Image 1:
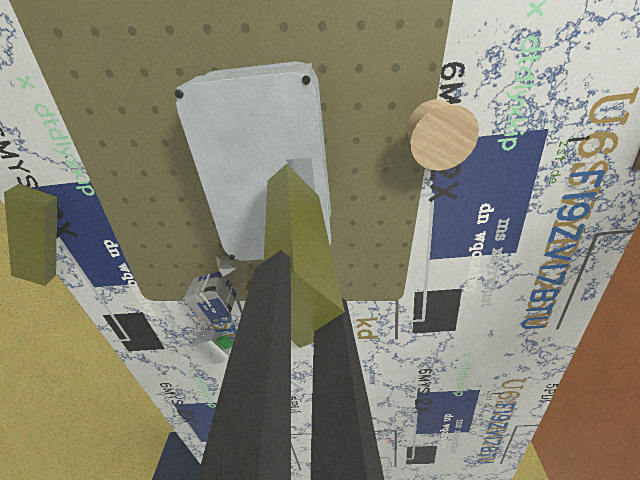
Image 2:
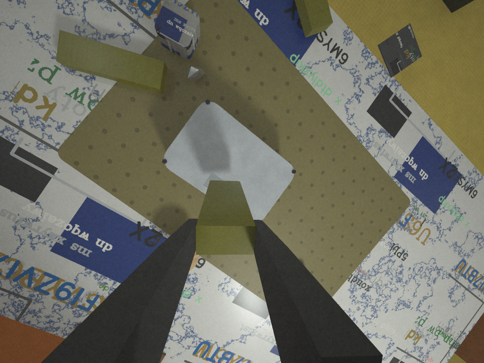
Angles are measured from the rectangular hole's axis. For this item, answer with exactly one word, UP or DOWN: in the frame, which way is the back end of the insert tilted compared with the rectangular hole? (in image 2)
DOWN
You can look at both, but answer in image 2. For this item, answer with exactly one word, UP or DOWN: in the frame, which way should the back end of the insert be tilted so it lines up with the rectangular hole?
UP
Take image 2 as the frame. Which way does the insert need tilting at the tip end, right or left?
Left
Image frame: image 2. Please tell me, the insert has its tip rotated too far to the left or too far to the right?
Too far to the right.
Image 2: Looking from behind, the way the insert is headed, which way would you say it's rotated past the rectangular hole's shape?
Counterclockwise.
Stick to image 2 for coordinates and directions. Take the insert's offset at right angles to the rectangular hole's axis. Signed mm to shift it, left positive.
5.2 mm
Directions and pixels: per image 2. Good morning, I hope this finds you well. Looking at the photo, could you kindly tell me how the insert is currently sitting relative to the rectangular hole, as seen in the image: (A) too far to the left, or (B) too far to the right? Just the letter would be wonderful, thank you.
B
